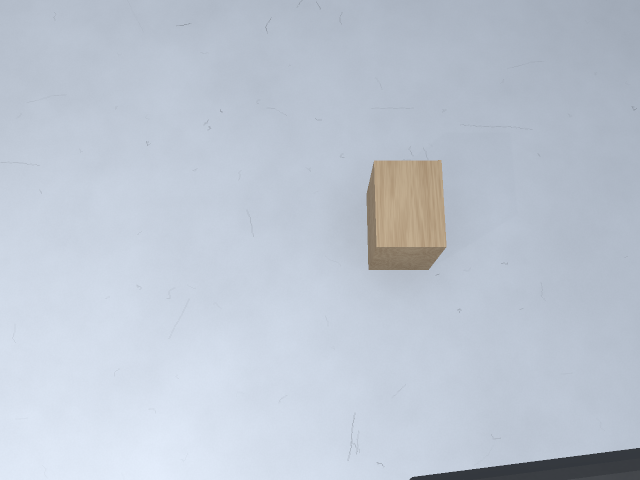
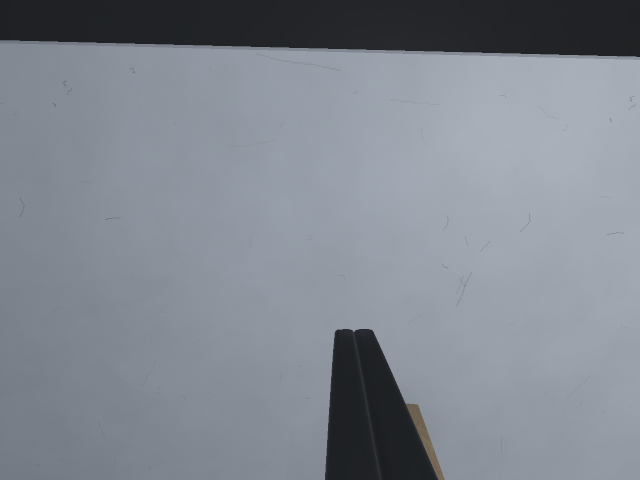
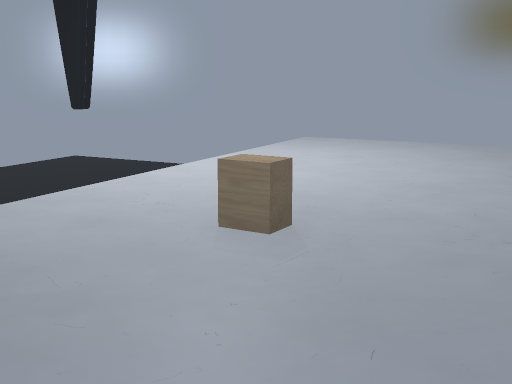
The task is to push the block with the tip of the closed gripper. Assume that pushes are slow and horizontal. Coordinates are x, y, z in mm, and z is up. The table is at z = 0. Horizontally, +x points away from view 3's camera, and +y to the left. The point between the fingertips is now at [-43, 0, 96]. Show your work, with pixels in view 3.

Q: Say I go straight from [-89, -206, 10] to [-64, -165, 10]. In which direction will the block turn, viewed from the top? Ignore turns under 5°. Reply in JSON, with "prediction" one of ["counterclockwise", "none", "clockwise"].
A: Center of mass: [255, 192]
Path: [326, 219] to [273, 212]
Looking along the push, its line passes 13 mm right of the center of mass.
Pushing on the right turns it counterclockwise.
Answer: {"prediction": "counterclockwise"}
